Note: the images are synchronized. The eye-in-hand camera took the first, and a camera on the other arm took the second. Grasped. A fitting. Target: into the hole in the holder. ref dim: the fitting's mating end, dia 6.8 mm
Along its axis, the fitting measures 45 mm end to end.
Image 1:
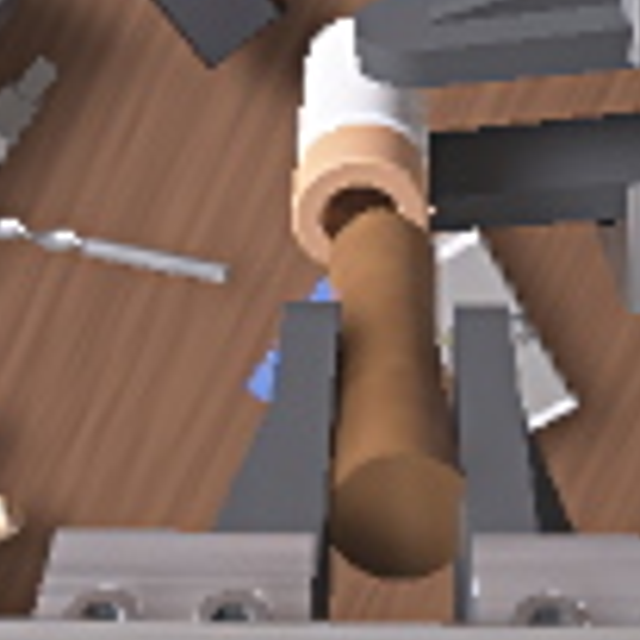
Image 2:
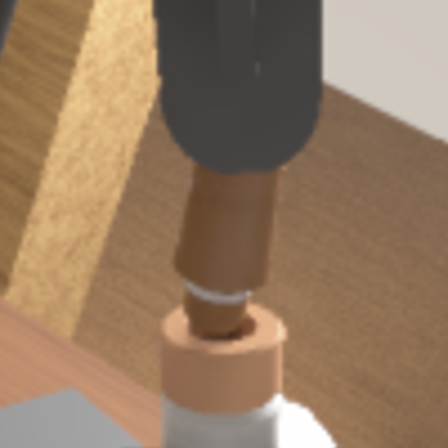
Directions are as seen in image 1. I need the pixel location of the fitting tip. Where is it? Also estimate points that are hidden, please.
(380, 235)
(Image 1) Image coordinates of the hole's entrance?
(361, 219)
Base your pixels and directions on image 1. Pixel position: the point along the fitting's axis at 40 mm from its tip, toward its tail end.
(398, 474)
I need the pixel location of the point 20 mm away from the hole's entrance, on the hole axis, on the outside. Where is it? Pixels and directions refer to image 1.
(356, 348)
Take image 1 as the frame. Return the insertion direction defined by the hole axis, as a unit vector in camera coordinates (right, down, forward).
[-0.01, -0.47, 0.88]
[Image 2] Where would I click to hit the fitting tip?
(212, 319)
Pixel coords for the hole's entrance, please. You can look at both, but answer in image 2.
(221, 325)
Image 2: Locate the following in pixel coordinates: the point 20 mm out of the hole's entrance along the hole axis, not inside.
(221, 149)
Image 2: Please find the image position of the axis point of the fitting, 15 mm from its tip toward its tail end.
(234, 191)
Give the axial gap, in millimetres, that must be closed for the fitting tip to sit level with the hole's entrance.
1.6 mm
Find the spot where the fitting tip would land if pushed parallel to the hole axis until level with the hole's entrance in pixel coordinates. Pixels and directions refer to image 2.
(212, 333)
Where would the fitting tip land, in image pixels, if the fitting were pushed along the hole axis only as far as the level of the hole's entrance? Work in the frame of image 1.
(380, 226)
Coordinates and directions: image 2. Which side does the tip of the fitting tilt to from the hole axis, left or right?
Left
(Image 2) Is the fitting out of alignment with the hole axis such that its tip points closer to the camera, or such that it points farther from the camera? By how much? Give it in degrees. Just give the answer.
Farther, 3 deg
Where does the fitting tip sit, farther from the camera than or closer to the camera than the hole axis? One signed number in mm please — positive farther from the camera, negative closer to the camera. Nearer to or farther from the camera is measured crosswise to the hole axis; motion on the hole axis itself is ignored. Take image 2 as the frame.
-1.9
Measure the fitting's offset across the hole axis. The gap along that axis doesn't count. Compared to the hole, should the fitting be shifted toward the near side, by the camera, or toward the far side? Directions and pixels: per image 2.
Toward the far side, 1.9 mm.
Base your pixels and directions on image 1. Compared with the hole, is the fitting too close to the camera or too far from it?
Too far
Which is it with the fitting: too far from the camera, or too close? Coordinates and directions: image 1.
Too far from the camera, 0.8 mm.
